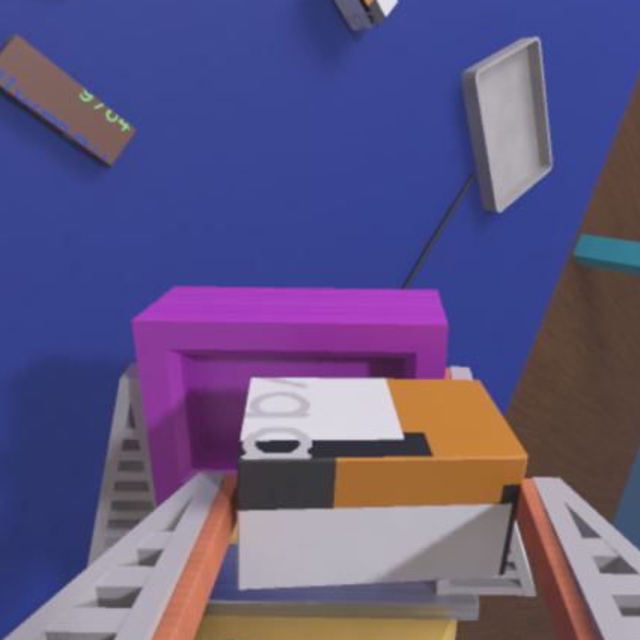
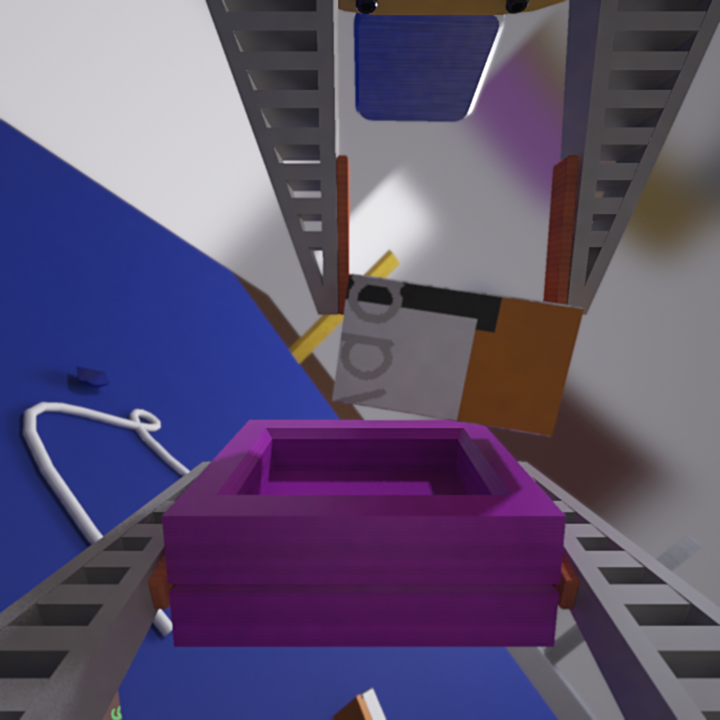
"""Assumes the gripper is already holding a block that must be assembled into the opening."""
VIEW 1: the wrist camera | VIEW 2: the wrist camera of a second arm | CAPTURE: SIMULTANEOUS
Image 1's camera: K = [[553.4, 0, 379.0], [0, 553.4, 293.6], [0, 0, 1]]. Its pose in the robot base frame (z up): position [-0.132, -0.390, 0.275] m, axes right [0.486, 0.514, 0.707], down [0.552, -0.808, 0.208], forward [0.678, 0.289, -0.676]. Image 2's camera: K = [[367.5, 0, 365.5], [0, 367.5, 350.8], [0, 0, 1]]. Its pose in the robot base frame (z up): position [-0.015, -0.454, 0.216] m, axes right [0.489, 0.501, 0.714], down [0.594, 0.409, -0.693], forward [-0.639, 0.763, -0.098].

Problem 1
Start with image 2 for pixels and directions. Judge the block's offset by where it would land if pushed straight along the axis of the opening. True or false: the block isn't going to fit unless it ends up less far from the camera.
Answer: True
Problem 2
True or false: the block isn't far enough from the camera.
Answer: False
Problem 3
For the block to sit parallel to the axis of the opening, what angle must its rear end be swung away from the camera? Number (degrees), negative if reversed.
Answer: +1
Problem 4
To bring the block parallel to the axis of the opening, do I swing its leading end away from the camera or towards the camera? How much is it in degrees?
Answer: towards, 1°
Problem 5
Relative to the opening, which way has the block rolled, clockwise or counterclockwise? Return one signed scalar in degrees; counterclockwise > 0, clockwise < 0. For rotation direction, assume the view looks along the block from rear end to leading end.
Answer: -4
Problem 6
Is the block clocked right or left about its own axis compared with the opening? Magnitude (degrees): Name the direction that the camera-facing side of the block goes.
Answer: left, 4°
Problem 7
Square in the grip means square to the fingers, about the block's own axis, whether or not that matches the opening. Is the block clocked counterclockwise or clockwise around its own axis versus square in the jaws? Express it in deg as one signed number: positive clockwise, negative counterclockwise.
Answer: +4
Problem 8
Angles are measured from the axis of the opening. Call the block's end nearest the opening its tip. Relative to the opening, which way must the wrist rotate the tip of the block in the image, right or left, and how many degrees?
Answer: Right, 8 degrees
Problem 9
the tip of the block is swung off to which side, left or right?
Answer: left
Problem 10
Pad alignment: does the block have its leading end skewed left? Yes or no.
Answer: yes
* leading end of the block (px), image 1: (364, 432)
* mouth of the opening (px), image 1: (293, 420)
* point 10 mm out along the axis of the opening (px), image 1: (284, 448)
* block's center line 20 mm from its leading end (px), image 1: (378, 507)
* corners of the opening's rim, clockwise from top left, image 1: (176, 358), (406, 361), (402, 478), (189, 474)
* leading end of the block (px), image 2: (433, 400)
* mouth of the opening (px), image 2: (364, 454)
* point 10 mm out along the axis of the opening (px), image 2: (364, 407)
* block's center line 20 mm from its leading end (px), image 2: (451, 306)
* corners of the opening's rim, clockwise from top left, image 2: (271, 430), (457, 430), (495, 488), (232, 488)
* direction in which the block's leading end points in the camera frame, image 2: [-0.15, 0.97, 0.18]
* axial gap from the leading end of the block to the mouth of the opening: 10.3 mm
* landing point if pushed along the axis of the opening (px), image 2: (432, 447)
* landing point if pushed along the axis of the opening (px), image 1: (366, 404)
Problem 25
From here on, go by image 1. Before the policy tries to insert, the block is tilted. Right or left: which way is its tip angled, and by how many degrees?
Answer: Left, 8 degrees
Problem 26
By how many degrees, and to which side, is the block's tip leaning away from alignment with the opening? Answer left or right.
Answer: 8 degrees, left
